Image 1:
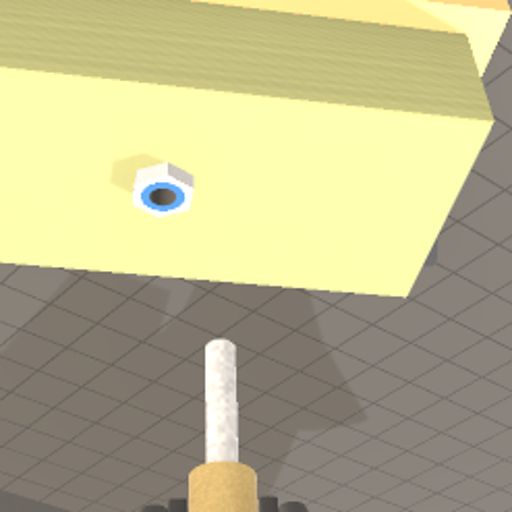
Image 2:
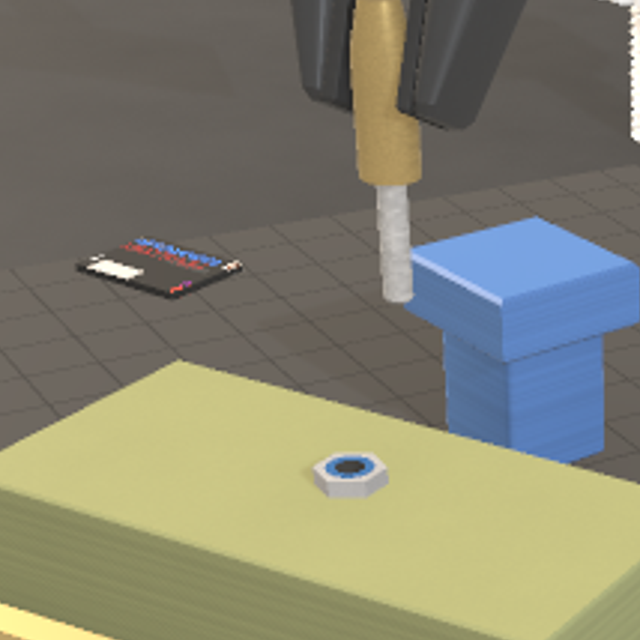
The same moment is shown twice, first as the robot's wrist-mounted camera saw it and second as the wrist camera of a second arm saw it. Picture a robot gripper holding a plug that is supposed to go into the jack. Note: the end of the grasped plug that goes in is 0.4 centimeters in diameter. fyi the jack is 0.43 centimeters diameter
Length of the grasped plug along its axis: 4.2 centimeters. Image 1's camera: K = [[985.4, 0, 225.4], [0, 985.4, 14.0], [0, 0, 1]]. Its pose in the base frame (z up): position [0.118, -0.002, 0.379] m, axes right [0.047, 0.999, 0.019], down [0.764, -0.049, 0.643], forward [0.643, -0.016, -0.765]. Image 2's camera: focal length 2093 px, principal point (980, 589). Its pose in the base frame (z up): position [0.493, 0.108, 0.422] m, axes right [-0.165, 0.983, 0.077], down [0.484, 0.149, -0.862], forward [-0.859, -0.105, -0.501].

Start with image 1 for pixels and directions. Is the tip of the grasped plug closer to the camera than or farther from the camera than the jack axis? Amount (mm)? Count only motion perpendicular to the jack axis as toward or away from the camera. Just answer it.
1.8 mm closer
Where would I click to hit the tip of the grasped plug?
(220, 343)
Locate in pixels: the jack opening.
(162, 196)
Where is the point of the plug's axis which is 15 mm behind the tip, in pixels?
(222, 452)
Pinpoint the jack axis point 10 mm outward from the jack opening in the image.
(160, 249)
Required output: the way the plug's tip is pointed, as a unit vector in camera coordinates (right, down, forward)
[-0.02, -0.64, 0.77]
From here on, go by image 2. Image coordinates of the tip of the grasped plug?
(398, 300)
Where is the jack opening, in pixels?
(350, 467)
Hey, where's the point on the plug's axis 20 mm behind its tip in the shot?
(389, 161)
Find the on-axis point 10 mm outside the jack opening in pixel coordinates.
(344, 404)
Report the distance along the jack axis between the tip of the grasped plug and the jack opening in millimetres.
26.7 mm
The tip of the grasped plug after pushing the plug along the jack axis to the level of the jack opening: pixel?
(410, 472)
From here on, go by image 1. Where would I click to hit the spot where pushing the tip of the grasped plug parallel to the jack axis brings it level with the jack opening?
(217, 189)
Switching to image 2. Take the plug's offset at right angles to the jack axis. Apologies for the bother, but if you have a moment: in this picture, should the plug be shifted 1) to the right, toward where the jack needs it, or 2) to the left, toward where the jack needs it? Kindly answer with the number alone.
2
